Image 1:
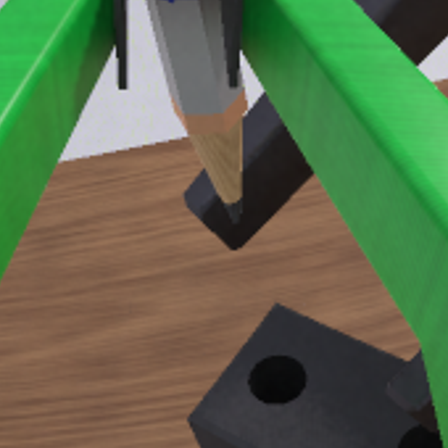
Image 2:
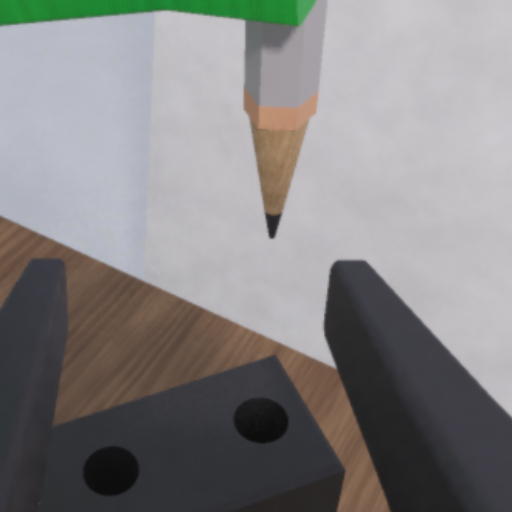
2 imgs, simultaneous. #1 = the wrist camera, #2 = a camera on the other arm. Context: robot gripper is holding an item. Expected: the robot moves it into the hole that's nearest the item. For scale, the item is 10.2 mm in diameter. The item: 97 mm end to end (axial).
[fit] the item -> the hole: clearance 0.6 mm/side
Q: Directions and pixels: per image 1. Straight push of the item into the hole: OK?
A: Yes. It's lined up and straight, so push it straight in.
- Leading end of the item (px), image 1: (236, 220)
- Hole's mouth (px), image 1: (277, 379)
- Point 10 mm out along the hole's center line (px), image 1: (270, 354)
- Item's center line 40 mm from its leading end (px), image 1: (190, 20)
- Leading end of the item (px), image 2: (271, 236)
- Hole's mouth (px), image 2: (260, 420)
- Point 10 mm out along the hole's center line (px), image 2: (262, 391)
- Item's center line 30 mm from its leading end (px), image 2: (281, 75)
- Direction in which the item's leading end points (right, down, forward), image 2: [0.07, 0.69, 0.72]
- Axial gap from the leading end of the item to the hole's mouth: 5.18 cm
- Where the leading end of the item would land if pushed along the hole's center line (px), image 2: (260, 420)
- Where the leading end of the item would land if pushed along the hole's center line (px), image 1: (277, 380)
